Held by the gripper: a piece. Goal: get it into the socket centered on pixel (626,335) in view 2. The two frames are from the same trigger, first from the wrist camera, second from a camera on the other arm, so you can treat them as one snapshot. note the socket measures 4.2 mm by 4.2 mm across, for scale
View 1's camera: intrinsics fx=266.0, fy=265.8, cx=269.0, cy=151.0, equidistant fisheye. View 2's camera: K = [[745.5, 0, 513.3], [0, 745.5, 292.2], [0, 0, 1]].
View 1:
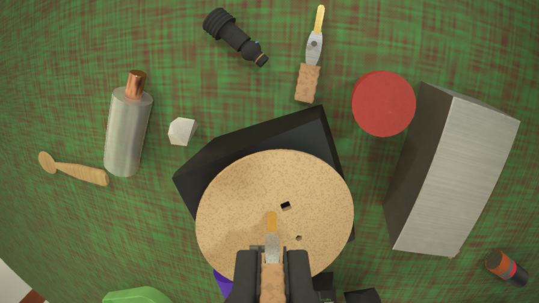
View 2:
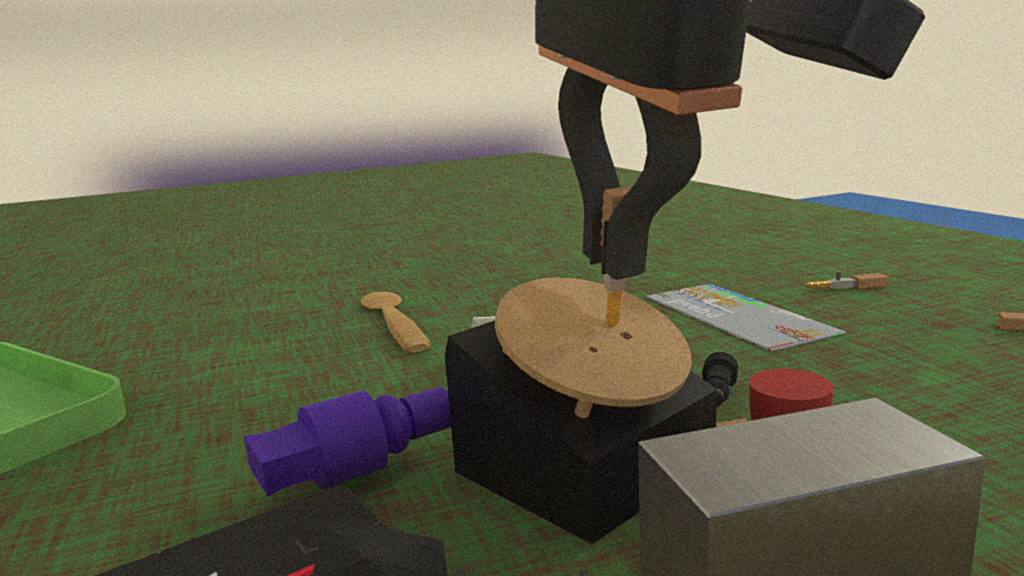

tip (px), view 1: (271, 213)
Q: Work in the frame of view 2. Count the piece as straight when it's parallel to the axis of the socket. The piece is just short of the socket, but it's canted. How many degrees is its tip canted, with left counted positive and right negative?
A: -13°
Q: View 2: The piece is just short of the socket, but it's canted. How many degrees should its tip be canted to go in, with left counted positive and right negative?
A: +13°
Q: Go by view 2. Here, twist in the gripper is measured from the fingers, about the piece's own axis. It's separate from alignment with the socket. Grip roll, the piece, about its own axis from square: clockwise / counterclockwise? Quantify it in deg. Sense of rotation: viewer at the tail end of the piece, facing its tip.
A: Can't tell exactly from this view: probably between 10° clockwise and 19° counterclockwise. I'd look again from closer, or from another side.
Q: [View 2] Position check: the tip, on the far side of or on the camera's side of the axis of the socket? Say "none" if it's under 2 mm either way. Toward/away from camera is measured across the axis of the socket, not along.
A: far side
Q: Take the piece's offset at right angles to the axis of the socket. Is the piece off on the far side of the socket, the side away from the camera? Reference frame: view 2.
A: Yes
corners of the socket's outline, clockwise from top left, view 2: (618, 334), (625, 331), (633, 337), (626, 340)
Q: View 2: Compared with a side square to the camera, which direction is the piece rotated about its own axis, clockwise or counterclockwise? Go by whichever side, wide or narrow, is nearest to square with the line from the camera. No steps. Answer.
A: counterclockwise
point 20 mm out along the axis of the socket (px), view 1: (296, 230)
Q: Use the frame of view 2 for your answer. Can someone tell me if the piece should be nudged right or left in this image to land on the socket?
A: It should be nudged right.
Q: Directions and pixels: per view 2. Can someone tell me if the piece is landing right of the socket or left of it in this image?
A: It's landing left of it.
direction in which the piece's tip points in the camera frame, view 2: [0.00, 0.88, 0.48]
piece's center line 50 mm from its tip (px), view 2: (620, 200)
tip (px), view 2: (612, 325)
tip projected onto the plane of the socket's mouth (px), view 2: (612, 326)
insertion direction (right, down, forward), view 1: [-0.14, -0.26, 0.95]
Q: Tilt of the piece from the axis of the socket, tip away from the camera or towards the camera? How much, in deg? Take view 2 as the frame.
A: 0°
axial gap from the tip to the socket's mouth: 0 mm
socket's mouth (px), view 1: (285, 206)
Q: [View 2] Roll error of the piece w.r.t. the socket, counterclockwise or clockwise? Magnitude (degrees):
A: Can't tell exactly from this view: somewhere between 32° clockwise and 2° clockwise. I'd look again from closer, or from another side.
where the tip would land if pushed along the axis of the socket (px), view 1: (271, 213)
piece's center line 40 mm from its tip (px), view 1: (272, 289)
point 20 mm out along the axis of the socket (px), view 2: (641, 291)
